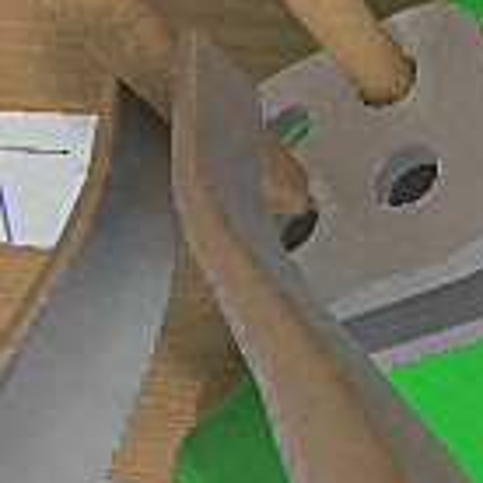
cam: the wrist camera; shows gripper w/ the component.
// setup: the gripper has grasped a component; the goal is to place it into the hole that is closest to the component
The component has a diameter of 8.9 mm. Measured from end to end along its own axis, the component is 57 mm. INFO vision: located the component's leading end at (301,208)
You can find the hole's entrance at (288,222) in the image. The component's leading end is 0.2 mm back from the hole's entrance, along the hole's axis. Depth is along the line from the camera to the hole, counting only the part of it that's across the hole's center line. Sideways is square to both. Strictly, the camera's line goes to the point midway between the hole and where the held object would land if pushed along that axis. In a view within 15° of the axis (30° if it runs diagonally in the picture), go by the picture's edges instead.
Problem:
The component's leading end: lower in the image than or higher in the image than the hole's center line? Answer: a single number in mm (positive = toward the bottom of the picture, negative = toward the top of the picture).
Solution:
-2.8

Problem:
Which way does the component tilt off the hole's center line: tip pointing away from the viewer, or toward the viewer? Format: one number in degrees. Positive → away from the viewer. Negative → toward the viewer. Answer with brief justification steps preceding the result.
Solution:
Tip at (301,208)
30 mm back along its center line: (172,79)
If it were straight, that would be at (175,83)
The difference has a component of 5.4 px away from the viewer
At about 3.98 px/mm, that's 5.4 / 3.98 = 1.4 mm
Its tail end leans asin(1.4 / 30) = 3° that way, so its tip points toward the viewer
=> -3

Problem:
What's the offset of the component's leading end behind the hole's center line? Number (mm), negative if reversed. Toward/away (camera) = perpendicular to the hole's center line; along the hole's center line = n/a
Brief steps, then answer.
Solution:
Tip at (301,208), hole at (288,222)
Gap along the axis ≈ 0.2 mm
Pushed straight in, it lands at (302,209)
Its miss has a component of 1.5 px toward the viewer
Scale that way ≈ 4.74 px/mm
Offset = 1.5 / 4.74 = 0.3 mm
=> -0.3
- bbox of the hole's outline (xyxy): [261, 194, 315, 251]
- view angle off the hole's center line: 48 degrees
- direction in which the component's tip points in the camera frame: [0.60, 0.64, 0.48]
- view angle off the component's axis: 50 degrees
